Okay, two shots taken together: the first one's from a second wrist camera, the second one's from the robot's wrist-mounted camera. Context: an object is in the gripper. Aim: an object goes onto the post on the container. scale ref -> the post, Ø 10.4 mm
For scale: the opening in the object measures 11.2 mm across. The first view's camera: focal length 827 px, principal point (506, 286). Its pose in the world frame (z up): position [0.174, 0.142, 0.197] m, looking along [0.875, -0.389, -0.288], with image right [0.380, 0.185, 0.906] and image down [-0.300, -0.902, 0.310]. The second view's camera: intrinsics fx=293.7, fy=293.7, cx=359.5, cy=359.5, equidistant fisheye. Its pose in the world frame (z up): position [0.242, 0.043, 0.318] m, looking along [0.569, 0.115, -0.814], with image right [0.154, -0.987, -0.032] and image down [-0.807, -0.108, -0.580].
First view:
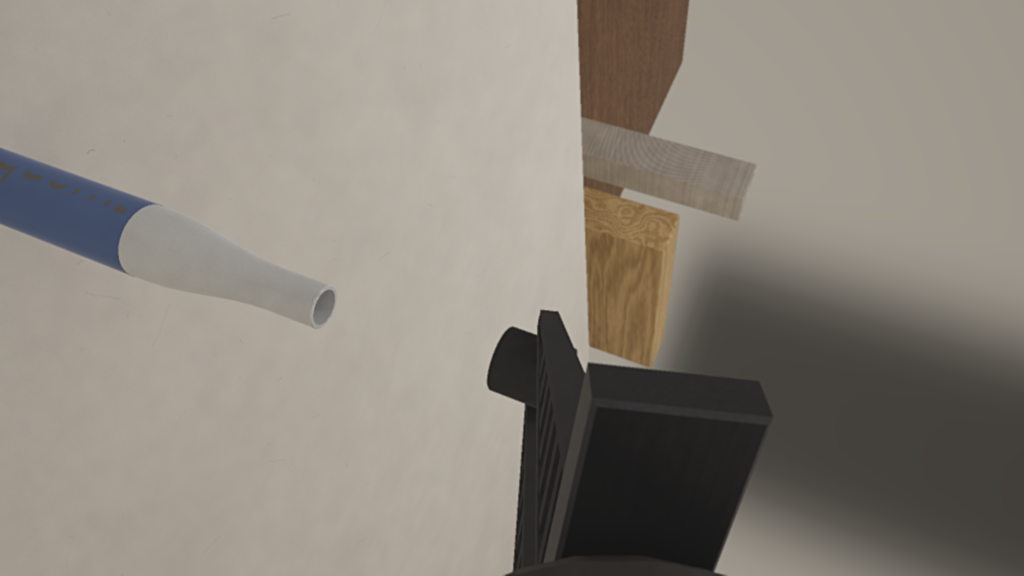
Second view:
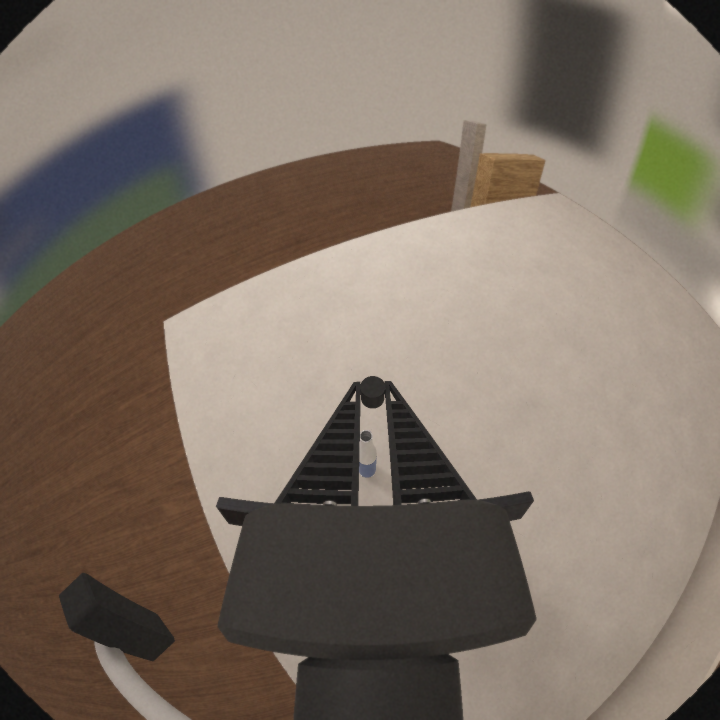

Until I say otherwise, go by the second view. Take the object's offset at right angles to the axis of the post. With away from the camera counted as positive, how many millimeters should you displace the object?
-11.6 mm
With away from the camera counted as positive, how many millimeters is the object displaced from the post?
11.6 mm
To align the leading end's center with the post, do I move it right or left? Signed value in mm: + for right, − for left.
-5.0
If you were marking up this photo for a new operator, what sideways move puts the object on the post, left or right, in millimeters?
Left, 5.0 mm
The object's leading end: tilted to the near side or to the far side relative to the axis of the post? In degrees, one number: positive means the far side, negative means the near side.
0.0
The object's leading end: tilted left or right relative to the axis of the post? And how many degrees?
0.0 degrees
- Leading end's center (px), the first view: (500, 357)
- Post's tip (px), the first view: (324, 307)
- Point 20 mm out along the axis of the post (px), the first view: (401, 336)
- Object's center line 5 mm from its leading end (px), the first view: (521, 365)
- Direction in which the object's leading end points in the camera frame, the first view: [-0.91, -0.31, 0.29]
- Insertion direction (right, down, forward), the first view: [-0.91, -0.31, 0.29]
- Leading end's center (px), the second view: (372, 398)
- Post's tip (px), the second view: (365, 436)
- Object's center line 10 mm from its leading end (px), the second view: (372, 390)
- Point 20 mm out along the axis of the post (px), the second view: (365, 426)
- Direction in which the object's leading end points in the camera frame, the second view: [0.03, 0.58, 0.81]
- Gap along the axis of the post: 39.3 mm
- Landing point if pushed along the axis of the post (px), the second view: (372, 422)
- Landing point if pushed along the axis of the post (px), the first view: (352, 302)
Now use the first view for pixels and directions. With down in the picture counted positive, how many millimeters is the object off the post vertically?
-3.2 mm
